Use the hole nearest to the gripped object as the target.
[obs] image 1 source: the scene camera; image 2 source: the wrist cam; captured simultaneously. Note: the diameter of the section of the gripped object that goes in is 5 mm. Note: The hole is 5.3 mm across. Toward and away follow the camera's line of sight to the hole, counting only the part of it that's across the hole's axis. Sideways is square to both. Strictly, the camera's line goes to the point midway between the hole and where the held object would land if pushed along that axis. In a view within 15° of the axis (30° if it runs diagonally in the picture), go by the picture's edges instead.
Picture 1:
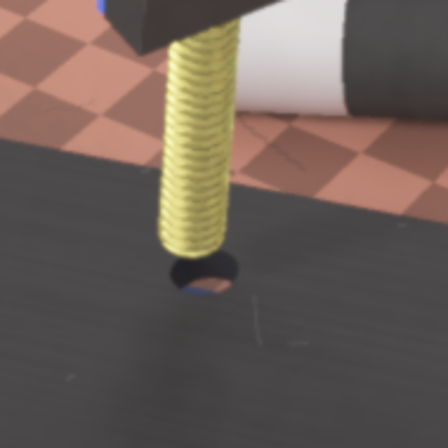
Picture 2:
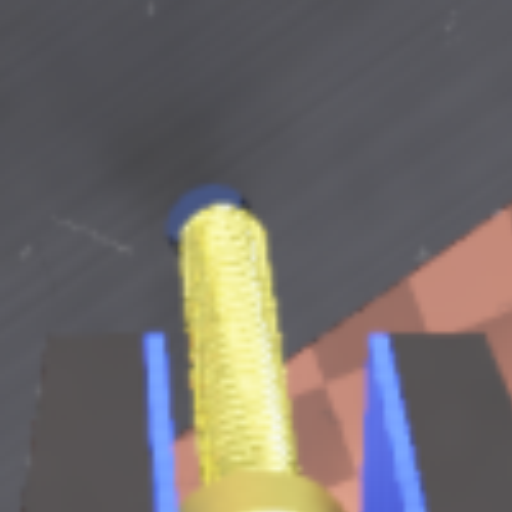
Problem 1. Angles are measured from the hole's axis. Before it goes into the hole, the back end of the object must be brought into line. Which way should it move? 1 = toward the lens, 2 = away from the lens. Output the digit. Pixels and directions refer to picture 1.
2
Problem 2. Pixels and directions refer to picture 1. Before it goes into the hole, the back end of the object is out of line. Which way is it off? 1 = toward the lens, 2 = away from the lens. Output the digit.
1
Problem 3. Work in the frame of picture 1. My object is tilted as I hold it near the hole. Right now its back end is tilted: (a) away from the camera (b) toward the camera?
b
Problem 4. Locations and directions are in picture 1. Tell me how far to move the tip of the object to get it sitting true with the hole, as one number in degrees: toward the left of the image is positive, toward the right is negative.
-8°
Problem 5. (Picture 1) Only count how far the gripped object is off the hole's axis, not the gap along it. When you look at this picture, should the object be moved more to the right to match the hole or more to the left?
right
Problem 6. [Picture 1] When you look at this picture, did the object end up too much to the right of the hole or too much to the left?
left
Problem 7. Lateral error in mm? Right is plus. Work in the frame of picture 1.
-0.6 mm
